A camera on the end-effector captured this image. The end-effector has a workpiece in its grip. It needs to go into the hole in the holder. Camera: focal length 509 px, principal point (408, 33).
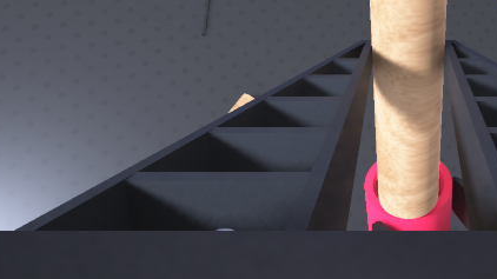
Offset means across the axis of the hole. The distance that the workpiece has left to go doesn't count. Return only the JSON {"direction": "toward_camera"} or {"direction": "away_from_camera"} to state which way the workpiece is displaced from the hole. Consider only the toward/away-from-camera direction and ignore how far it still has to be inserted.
{"direction": "toward_camera"}

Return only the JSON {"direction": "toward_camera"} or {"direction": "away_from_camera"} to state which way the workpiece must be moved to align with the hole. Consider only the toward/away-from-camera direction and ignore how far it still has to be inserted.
{"direction": "away_from_camera"}

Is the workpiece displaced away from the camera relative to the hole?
No
